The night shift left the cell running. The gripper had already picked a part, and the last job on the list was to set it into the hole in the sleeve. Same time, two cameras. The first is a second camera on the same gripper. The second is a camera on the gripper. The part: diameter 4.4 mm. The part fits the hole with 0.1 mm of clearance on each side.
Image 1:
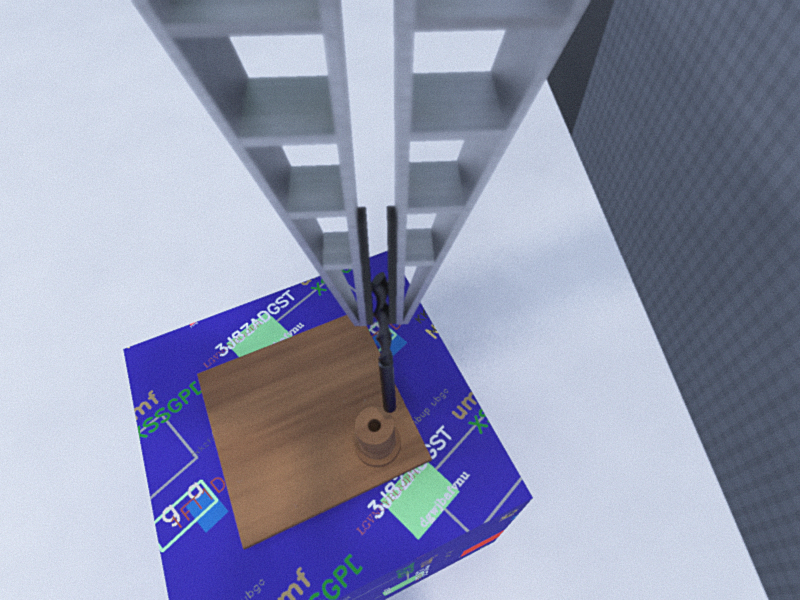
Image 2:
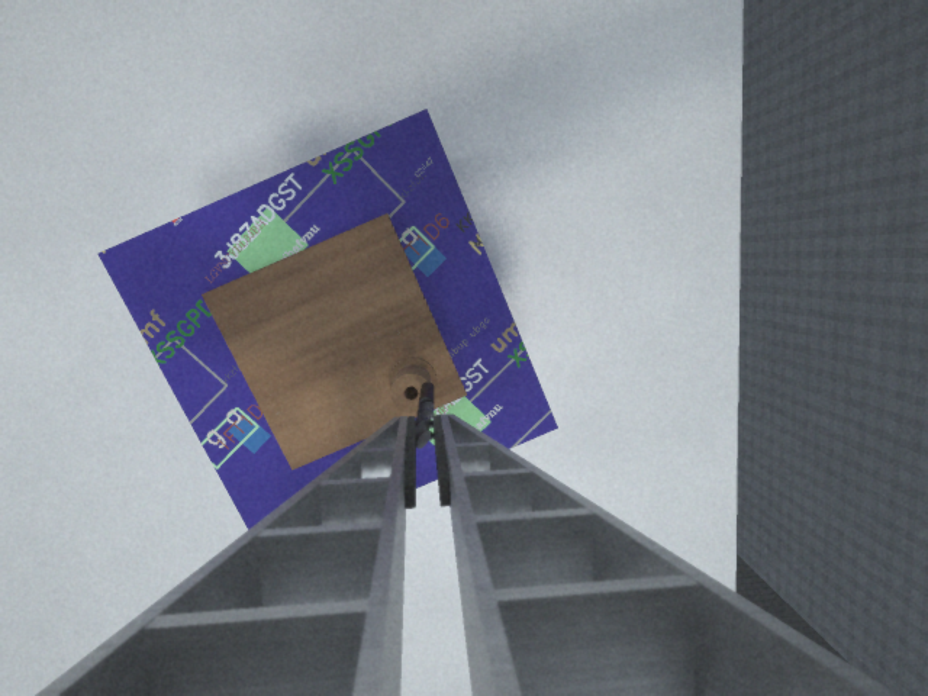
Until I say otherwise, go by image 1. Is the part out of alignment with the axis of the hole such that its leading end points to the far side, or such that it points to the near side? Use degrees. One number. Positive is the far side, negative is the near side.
-4.3
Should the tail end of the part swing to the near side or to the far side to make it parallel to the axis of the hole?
near side
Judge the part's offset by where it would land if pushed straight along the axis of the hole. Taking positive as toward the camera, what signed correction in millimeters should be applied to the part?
+2.6 mm
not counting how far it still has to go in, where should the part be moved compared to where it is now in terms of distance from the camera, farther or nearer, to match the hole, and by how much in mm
nearer, 2.6 mm
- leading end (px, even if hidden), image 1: [389, 407]
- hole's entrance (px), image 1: [374, 425]
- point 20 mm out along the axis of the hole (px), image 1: [370, 403]
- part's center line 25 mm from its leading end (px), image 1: [386, 371]
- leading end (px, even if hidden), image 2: [427, 388]
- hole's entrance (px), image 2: [411, 393]
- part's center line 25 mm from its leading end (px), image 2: [426, 401]
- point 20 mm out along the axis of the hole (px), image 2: [408, 409]
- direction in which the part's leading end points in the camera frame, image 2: [-0.05, -0.10, 0.99]
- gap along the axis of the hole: 7.2 mm
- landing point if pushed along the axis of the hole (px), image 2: [427, 383]
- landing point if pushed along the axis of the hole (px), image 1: [390, 415]
